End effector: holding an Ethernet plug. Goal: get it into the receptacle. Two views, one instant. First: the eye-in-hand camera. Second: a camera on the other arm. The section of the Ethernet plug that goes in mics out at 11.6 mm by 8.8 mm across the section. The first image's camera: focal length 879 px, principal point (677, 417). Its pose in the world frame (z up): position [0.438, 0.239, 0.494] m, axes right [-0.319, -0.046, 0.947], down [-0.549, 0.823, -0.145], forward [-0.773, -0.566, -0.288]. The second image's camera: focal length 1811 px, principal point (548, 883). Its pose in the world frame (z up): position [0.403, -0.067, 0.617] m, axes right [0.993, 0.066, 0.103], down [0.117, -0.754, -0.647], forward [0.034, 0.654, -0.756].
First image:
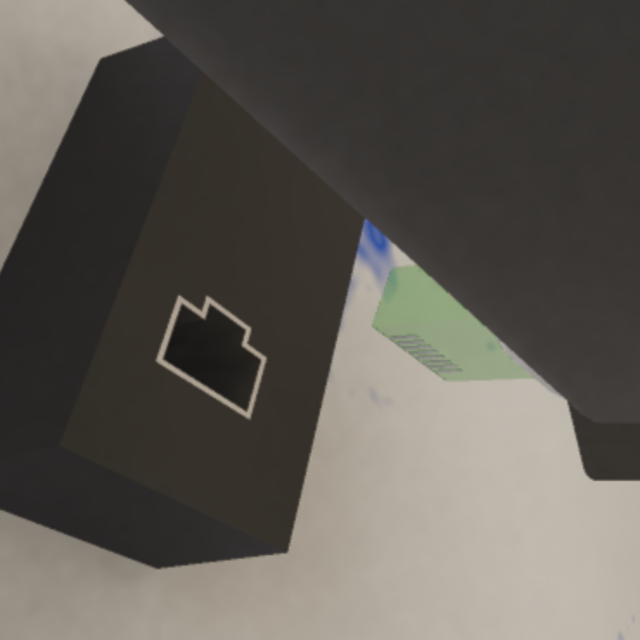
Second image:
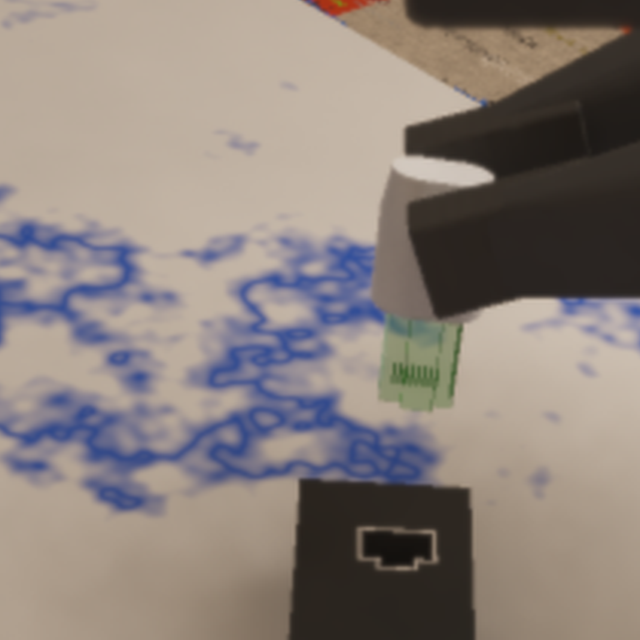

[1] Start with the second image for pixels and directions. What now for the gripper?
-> Swing the Ethernet plug's rear end 4.0° left and 11.0° toward the camera, pivoting on its tip. Move the Ethernet plug 1.6 mm left and 2.6 mm toward the camera. Then push it straight in.
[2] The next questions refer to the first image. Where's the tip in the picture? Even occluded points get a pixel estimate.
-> (418, 326)
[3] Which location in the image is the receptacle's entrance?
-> (215, 359)
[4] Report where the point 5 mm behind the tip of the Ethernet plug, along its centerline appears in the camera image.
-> (457, 324)
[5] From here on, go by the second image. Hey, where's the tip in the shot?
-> (414, 397)
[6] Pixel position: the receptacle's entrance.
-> (397, 545)
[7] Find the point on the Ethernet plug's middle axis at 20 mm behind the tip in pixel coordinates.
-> (430, 275)
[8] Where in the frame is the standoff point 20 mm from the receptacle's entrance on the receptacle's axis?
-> (402, 448)
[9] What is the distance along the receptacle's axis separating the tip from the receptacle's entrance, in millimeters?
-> 28.4
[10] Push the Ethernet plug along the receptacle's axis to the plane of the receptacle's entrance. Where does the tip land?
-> (406, 536)
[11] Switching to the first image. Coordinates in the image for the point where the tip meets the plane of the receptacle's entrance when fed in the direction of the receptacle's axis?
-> (197, 371)
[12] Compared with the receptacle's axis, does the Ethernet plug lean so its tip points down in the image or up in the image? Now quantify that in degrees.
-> 5.6° up
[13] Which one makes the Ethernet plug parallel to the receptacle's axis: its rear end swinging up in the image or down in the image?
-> Up
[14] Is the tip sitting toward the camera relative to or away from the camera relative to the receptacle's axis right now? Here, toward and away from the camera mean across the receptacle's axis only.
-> Toward
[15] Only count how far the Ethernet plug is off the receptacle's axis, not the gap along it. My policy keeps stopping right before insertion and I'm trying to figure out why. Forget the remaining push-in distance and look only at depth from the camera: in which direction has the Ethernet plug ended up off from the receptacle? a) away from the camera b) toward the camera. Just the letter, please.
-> b
